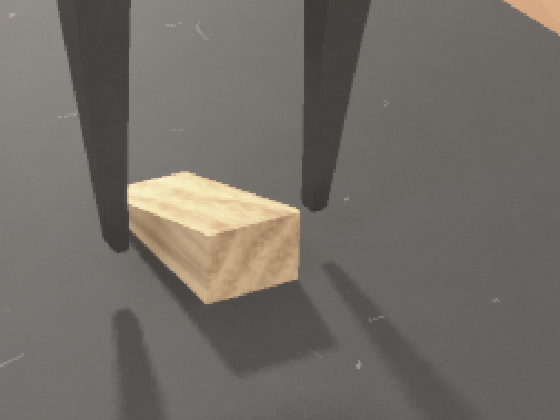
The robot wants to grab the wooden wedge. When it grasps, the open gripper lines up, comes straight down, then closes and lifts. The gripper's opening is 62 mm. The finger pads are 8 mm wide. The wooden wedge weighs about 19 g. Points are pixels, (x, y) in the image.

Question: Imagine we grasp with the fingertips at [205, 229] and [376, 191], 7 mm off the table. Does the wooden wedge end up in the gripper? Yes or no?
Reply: No
